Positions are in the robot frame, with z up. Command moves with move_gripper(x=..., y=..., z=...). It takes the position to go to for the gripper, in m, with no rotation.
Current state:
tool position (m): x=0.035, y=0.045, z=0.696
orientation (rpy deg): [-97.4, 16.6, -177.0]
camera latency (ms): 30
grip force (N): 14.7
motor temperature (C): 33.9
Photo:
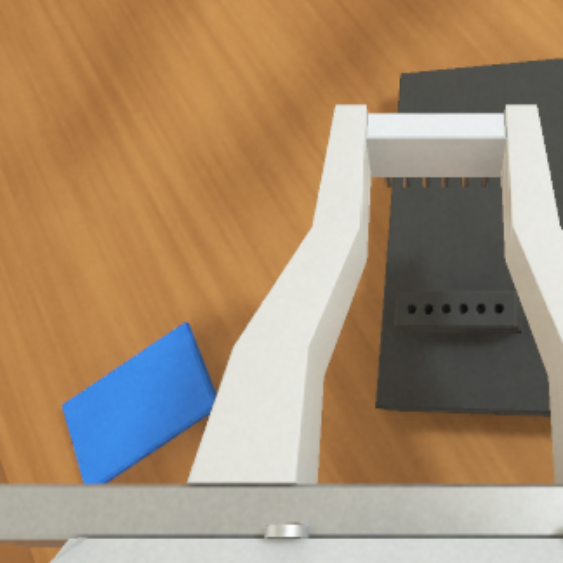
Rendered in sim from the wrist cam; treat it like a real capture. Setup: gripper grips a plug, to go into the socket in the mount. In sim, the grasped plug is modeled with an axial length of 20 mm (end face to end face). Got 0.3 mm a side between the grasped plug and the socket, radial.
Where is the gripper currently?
x=0.035, y=0.045, z=0.696
